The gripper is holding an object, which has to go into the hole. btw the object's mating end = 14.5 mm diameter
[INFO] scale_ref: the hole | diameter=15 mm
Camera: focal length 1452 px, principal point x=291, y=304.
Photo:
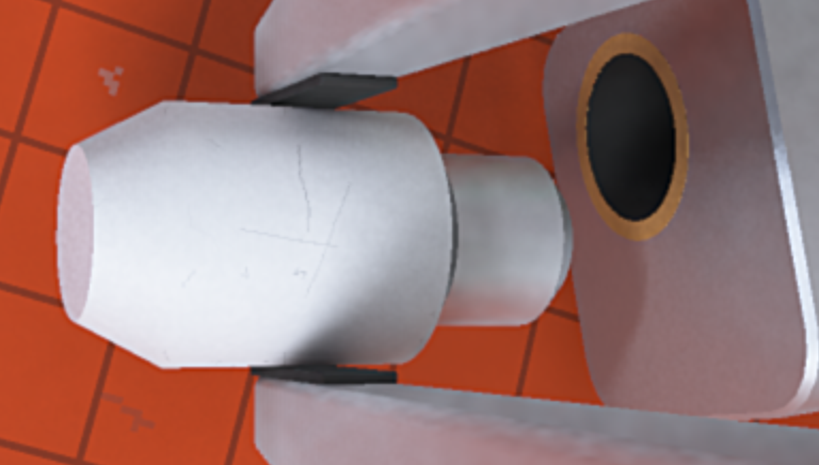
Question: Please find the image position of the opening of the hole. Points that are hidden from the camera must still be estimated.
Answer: x=629, y=137
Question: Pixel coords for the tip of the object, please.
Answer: x=541, y=241
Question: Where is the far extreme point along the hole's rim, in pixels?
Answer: x=586, y=145
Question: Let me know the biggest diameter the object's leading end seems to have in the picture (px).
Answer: 116
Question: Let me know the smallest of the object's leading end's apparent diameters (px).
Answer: 59
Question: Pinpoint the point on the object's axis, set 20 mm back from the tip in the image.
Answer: x=329, y=237
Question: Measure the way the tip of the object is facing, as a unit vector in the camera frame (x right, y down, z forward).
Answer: [0.94, 0.00, 0.35]
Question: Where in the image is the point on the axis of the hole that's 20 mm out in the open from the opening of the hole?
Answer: x=422, y=159
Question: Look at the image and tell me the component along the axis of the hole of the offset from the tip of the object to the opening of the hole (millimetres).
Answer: 9.7
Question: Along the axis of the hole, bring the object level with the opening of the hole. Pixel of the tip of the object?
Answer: x=638, y=229
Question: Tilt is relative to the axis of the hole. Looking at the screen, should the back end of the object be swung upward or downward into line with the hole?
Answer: downward
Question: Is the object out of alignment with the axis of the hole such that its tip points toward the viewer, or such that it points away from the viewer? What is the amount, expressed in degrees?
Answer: 3° away
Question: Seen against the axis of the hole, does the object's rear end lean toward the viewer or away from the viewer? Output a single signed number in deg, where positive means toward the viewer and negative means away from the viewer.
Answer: 3
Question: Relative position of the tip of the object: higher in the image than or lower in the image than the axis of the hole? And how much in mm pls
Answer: 8.2 mm lower
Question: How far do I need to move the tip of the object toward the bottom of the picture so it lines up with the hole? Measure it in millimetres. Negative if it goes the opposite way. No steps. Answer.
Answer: -8.2
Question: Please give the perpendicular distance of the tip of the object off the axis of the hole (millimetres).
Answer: 8.2
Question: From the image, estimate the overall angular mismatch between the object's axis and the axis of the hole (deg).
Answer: 8
